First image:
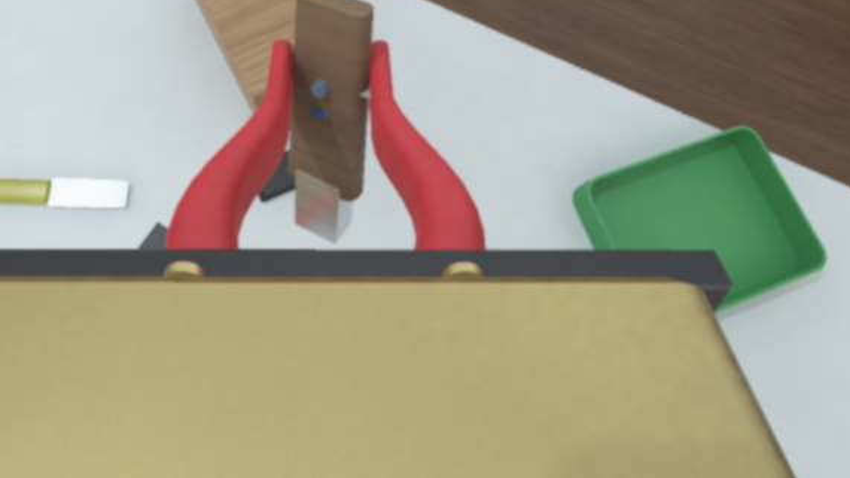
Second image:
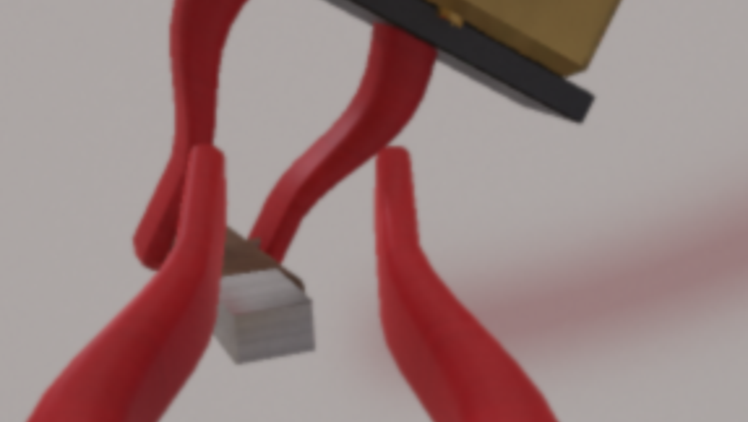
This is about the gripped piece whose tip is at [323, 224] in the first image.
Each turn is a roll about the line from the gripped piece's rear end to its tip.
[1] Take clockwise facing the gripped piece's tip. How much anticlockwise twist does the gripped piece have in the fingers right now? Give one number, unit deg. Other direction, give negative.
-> 30

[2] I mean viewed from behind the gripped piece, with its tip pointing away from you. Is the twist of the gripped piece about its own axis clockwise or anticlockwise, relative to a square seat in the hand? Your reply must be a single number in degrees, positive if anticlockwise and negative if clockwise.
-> -30

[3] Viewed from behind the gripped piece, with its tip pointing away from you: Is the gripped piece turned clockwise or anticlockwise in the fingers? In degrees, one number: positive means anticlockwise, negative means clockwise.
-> -30
